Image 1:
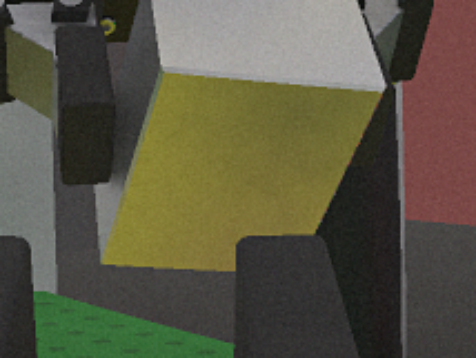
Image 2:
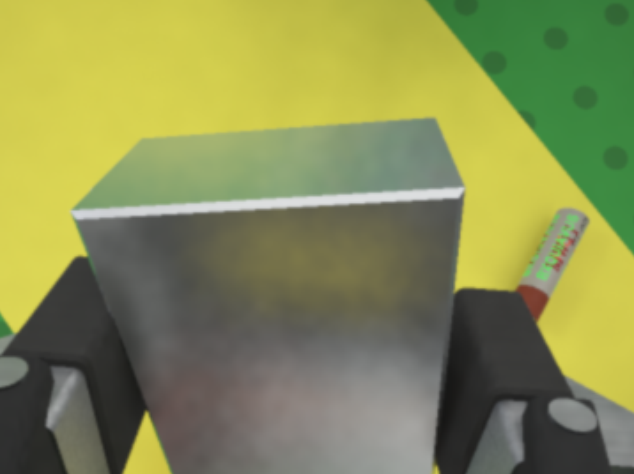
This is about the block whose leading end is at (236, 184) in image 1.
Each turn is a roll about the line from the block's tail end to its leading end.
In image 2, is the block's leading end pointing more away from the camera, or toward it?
away
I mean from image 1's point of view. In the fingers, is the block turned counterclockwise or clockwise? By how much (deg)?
clockwise, 9°
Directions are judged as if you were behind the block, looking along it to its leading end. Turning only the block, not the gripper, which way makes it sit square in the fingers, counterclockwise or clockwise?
clockwise
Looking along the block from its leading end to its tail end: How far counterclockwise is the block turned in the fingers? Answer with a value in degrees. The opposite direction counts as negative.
-9
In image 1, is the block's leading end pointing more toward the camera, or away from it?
toward
